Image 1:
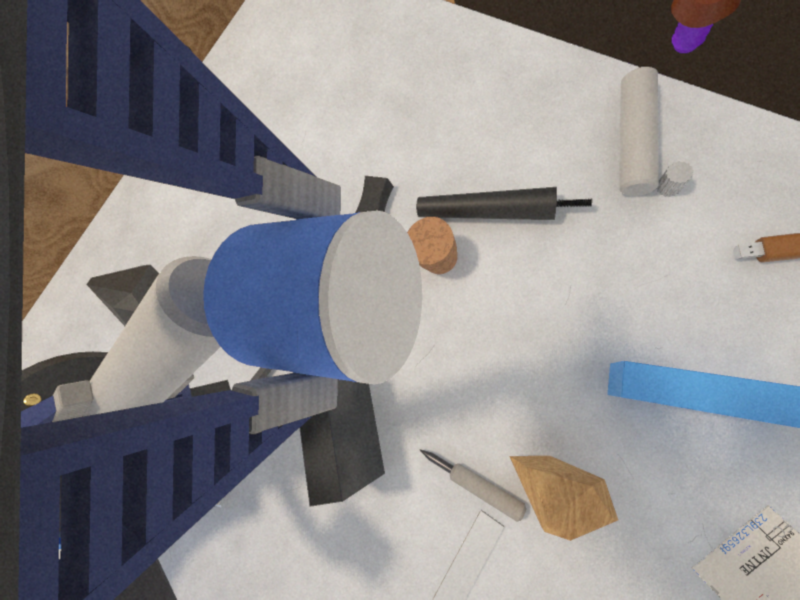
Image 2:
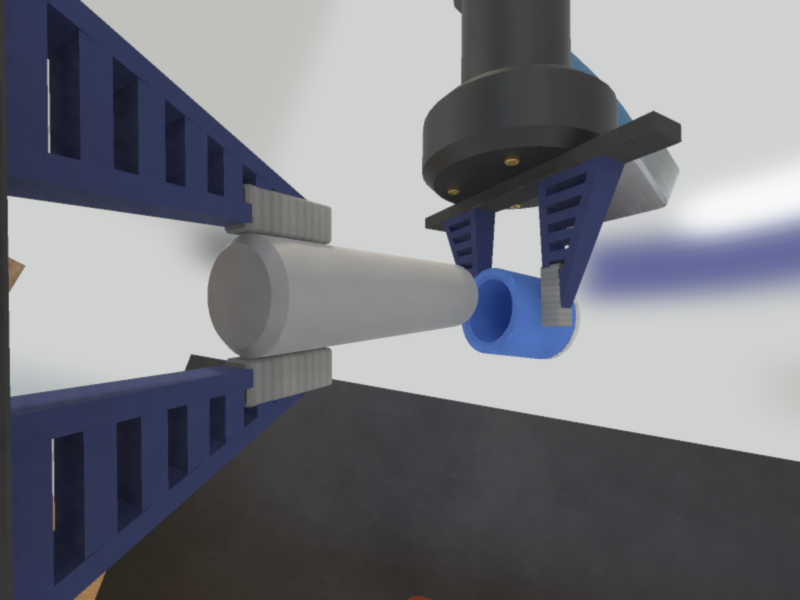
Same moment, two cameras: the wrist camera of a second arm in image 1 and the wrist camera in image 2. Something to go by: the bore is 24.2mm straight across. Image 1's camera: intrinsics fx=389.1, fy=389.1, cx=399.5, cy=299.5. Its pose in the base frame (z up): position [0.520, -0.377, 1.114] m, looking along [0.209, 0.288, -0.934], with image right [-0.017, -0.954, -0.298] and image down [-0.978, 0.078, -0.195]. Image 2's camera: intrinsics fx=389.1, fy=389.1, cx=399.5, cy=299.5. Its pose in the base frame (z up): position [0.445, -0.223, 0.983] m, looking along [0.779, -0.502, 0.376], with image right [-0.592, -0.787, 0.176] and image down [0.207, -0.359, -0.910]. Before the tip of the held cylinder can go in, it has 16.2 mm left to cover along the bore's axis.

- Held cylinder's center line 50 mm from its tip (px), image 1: [147, 367]
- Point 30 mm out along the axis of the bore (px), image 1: [188, 293]
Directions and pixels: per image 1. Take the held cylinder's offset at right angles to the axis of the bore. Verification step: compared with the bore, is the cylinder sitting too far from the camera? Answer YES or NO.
NO
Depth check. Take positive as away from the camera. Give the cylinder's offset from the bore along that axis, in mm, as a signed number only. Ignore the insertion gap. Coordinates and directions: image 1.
-3.1
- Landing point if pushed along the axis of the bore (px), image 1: [257, 291]
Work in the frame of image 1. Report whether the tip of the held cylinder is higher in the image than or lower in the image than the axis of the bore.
Higher
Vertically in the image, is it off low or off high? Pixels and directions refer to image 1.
High
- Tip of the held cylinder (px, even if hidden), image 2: [450, 295]
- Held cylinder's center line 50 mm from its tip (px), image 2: [363, 295]
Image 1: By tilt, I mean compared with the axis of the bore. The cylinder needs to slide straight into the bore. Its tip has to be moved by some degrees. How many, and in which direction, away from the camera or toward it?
11 degrees, away from the camera.
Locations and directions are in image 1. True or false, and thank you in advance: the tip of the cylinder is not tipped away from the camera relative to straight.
True
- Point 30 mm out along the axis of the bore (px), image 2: [418, 298]
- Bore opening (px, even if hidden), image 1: [268, 295]
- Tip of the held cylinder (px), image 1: [210, 291]
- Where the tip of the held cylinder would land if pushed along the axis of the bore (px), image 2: [486, 301]
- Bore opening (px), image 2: [486, 310]
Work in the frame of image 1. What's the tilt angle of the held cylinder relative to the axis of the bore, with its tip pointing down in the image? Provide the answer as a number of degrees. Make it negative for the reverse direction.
-29
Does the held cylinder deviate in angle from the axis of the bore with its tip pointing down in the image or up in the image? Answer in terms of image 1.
Up
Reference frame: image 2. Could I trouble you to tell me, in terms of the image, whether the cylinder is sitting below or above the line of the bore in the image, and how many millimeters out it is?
Above, 3.0 mm
